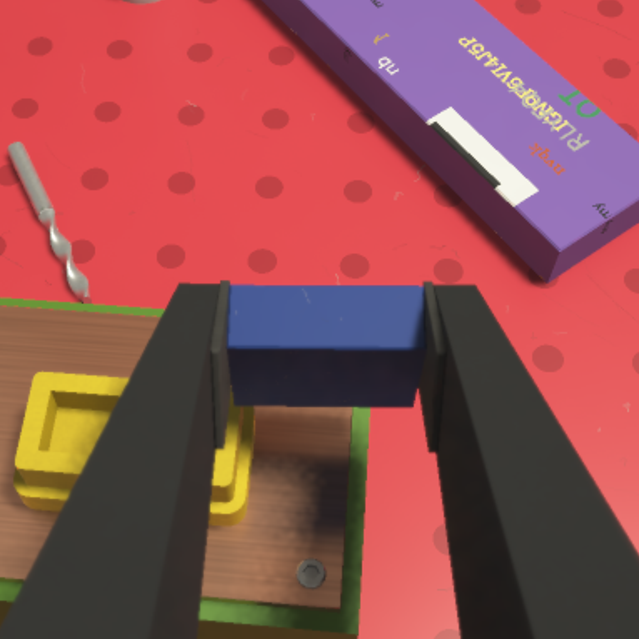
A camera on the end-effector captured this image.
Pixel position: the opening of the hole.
(129, 427)
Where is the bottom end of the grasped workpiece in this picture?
(323, 378)
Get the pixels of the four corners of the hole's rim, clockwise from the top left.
(50, 390), (220, 403), (212, 465), (37, 450)
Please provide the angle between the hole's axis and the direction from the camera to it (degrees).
26
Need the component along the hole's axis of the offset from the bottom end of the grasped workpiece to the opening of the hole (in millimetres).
8.1
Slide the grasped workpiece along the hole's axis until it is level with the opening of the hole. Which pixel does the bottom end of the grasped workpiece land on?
(321, 399)
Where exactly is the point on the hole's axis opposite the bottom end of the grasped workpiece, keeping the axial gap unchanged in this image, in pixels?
(123, 406)
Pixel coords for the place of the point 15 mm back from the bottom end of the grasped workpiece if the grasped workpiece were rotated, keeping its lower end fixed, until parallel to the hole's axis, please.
(325, 334)
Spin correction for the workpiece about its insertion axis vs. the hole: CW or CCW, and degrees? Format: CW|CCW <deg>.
CW 4
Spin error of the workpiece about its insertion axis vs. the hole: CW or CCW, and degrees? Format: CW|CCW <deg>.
CCW 4
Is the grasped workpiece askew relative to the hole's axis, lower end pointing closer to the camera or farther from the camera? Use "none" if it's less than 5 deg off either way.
none
